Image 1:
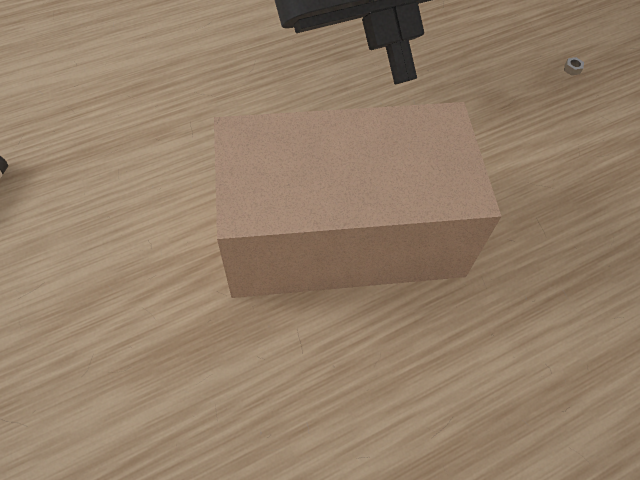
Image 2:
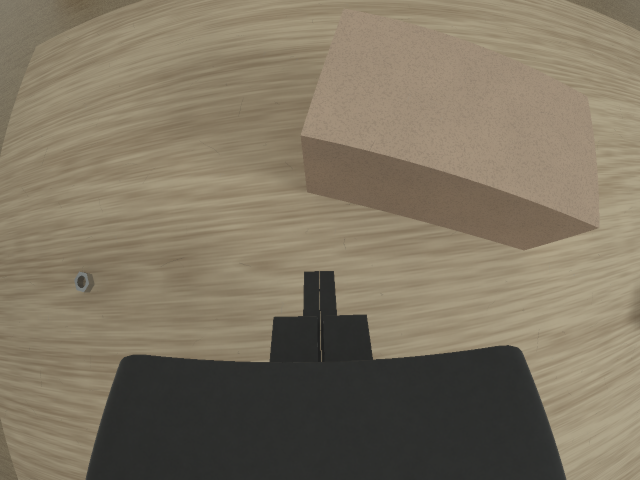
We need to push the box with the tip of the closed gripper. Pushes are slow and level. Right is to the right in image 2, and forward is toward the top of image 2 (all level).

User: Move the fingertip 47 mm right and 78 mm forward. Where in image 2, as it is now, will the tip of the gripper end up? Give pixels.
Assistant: [409, 125]

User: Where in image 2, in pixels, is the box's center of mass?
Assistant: [454, 138]

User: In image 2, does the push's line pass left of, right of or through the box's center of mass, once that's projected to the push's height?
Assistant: Left of it

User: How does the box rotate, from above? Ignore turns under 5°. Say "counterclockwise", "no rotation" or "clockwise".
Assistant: clockwise
